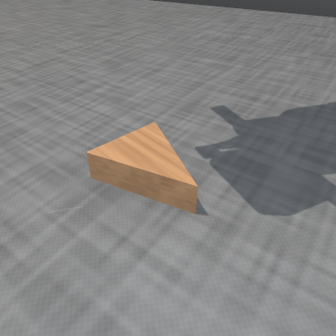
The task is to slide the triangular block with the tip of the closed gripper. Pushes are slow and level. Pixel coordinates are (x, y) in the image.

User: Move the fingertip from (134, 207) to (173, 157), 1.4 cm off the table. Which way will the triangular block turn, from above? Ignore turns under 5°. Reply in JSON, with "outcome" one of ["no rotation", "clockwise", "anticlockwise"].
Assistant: {"outcome": "anticlockwise"}
